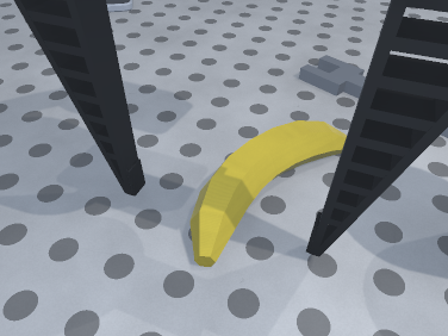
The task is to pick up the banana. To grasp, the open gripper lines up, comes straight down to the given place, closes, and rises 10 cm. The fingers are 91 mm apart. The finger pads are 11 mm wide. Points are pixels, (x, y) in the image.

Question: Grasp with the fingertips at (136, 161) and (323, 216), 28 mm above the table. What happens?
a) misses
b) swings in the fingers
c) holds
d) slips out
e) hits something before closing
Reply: a
